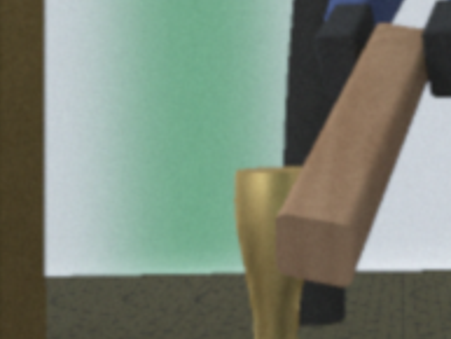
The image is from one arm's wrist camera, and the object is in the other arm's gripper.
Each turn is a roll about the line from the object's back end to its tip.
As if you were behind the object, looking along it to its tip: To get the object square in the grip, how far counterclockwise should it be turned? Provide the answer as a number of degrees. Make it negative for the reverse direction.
-12

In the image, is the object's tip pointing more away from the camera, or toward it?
Toward

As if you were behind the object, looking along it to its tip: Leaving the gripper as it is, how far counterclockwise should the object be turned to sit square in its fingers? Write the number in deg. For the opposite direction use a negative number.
-12
